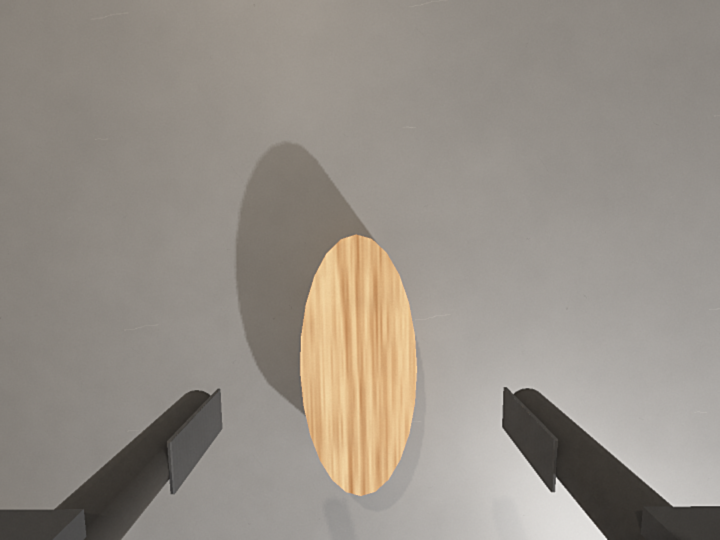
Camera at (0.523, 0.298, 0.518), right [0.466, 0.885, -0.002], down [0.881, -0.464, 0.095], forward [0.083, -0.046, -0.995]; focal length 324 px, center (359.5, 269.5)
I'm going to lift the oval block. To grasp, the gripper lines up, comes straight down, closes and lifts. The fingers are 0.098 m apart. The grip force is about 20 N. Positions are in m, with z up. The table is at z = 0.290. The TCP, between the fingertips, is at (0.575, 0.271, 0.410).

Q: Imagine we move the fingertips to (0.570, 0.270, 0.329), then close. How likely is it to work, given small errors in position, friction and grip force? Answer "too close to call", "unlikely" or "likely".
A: too close to call
